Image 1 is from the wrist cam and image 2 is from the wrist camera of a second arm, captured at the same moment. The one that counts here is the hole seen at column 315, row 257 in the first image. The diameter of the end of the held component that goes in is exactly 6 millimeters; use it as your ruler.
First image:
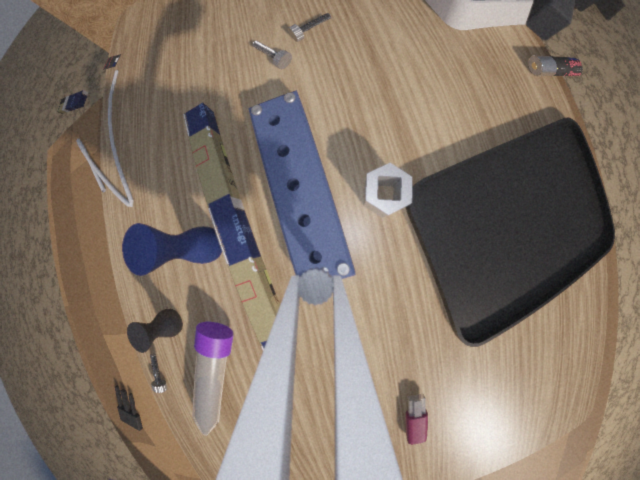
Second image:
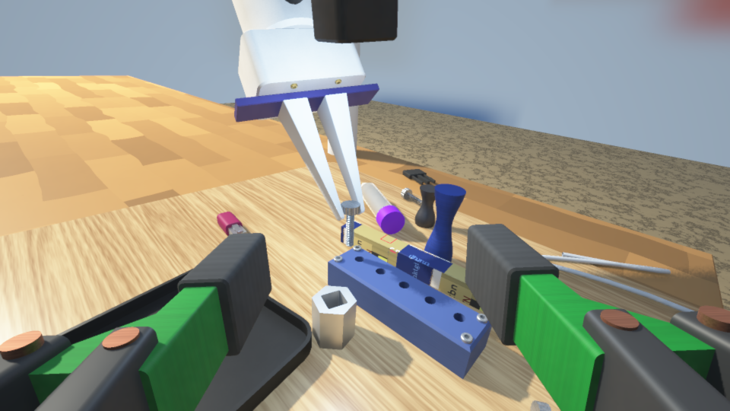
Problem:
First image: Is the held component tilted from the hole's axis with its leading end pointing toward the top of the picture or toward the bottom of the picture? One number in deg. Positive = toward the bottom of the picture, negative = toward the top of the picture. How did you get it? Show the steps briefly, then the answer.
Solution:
Leading end at (323, 272)
30 mm back along its center line: (316, 285)
If it were straight, that would be at (315, 283)
The difference has a component of 2.3 px toward the bottom of the picture
At about 2.45 px/mm, that's 2.3 / 2.45 = 0.9 mm
Its back end leans asin(0.9 / 30) = 2° that way, so its leading end points toward the top of the picture
=> -2
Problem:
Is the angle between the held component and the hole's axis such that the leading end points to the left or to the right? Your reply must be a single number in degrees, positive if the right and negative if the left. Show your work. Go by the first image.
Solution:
Leading end at (323, 272)
30 mm back along its center line: (316, 285)
If it were straight, that would be at (315, 283)
The difference has a component of 0.9 px to the right
At about 2.48 px/mm, that's 0.9 / 2.48 = 0.4 mm
Its back end leans asin(0.4 / 30) = 1° that way, so its leading end points to the left
=> -1
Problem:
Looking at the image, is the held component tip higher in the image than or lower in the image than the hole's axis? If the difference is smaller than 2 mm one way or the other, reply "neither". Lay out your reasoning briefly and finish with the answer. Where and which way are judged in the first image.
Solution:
Leading end at (323, 272), hole at (315, 257)
Gap along the axis ≈ 10.5 mm
Pushed straight in, it lands at (325, 270)
Its miss has a component of 12.6 px toward the bottom of the picture
Scale that way ≈ 1.81 px/mm
Offset = 12.6 / 1.81 = 7.0 mm
=> Lower
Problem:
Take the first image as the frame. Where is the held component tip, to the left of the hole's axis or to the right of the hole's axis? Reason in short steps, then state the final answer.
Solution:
Leading end at (323, 272), hole at (315, 257)
Gap along the axis ≈ 10.5 mm
Pushed straight in, it lands at (325, 270)
Its miss has a component of 9.8 px to the right
Scale that way ≈ 1.82 px/mm
Offset = 9.8 / 1.82 = 5.4 mm
=> Right
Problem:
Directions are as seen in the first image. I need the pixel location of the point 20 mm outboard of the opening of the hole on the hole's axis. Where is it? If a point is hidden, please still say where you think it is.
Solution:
(309, 260)
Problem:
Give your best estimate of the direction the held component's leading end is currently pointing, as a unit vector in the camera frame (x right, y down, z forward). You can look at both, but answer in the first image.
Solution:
[0.10, -0.05, 0.99]
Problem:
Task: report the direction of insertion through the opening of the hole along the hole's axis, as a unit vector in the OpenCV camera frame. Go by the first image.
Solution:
[0.11, -0.02, 0.99]
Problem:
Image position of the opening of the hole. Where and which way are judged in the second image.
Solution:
(359, 259)
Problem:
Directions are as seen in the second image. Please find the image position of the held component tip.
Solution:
(349, 244)
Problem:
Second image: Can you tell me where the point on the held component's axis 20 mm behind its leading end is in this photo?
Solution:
(350, 221)
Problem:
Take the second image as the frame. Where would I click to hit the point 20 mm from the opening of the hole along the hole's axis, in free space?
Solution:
(361, 236)
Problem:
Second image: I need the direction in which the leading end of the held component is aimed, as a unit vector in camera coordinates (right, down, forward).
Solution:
[-0.04, 0.91, 0.41]
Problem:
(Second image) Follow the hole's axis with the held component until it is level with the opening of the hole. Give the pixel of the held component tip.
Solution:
(349, 256)
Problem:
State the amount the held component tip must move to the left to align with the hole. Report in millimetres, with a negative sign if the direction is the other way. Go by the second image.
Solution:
-8.2
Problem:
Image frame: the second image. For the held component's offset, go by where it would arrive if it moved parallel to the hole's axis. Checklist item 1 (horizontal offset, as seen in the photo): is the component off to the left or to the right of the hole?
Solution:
Left
